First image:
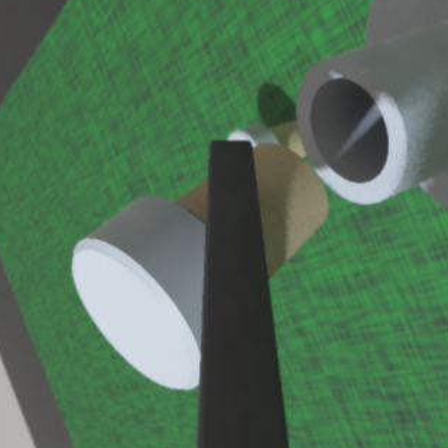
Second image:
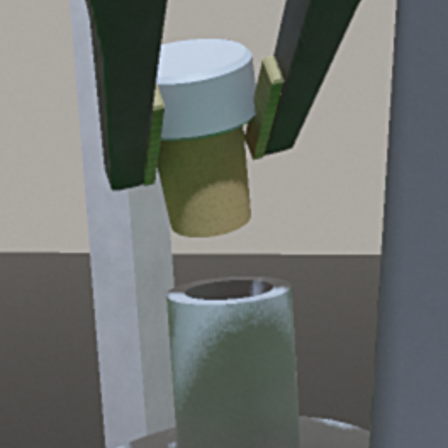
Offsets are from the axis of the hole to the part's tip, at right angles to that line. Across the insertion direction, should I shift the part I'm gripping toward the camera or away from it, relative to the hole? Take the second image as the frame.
I should shift it away from the camera.

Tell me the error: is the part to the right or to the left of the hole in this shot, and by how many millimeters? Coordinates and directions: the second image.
To the left, 2.6 millimeters

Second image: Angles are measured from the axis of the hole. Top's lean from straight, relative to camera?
14° toward the camera.

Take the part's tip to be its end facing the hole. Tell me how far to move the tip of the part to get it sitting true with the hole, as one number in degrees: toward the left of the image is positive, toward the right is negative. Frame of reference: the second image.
4°

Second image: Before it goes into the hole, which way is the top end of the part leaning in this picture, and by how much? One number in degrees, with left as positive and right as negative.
4°
